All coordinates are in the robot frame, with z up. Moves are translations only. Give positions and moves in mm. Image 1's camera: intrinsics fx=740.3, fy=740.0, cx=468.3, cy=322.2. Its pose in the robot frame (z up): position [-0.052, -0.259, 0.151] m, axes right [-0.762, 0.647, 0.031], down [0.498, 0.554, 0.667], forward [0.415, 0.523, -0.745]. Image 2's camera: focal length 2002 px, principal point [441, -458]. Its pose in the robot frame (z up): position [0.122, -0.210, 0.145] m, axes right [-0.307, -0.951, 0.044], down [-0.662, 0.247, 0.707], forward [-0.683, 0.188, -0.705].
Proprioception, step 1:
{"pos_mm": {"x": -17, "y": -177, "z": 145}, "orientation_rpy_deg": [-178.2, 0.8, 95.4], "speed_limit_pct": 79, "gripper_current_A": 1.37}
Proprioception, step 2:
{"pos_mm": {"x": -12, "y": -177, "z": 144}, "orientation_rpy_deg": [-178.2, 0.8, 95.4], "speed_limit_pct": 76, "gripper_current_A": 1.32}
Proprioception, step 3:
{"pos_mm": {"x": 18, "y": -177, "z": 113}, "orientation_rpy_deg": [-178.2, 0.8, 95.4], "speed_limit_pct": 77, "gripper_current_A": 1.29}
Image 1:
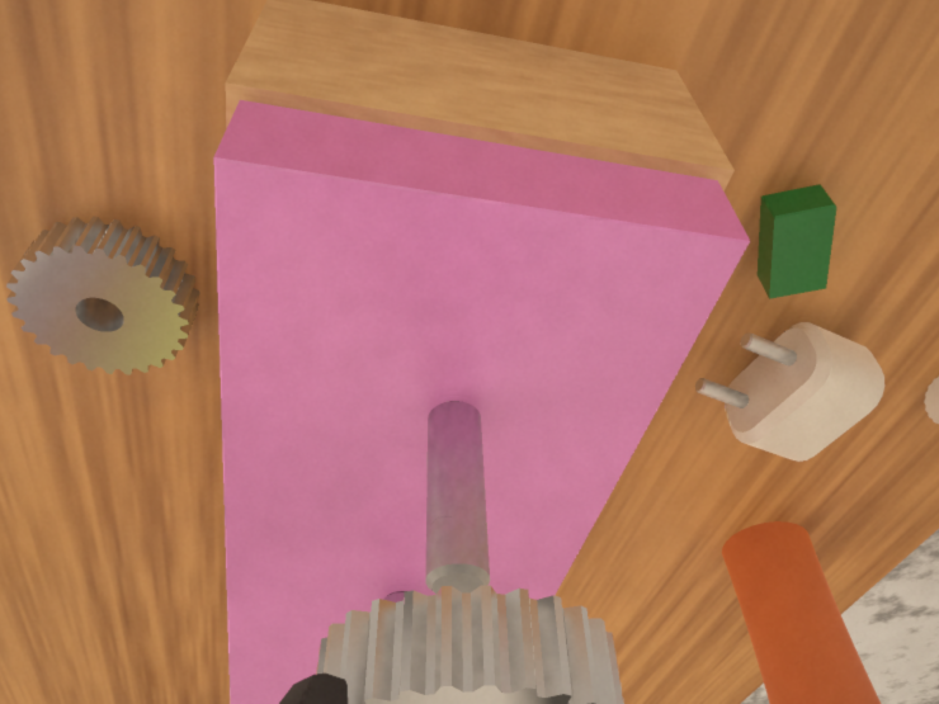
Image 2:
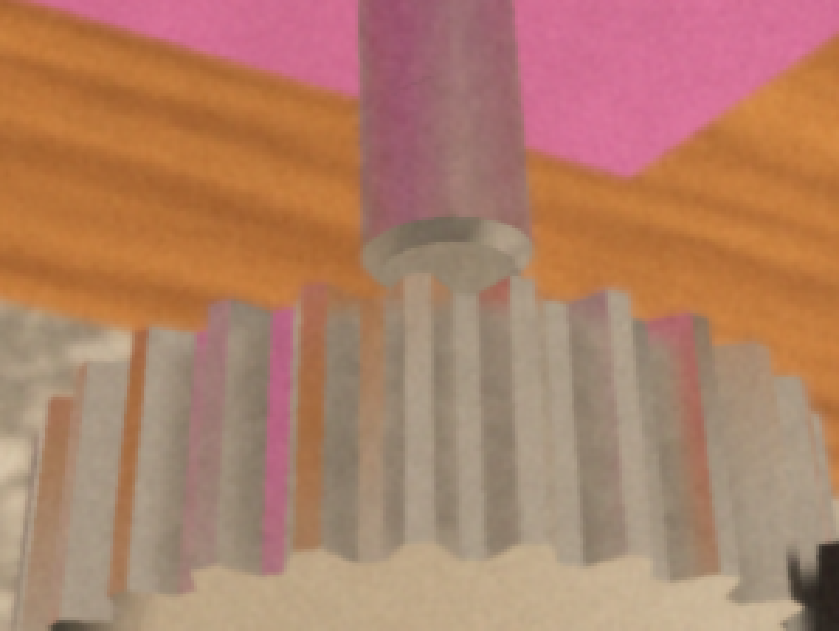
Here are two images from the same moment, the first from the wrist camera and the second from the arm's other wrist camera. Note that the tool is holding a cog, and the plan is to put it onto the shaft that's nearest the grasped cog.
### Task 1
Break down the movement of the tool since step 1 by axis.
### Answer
{"x": 35, "y": 0, "z": -32}

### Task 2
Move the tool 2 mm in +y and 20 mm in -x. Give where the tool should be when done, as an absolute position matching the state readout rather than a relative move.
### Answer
{"x": -2, "y": -175, "z": 113}

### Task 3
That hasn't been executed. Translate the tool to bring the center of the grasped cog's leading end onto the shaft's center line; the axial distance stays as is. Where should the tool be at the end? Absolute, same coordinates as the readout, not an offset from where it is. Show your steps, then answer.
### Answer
Now at {"x": 18, "y": -177, "z": 113}
Move by {"x": 0, "y": -2, "z": 0}
x: 18 + 0 = 18
y: -177 - 2 = -179
z: 113 + 0 = 113
Answer: {"x": 18, "y": -179, "z": 113}
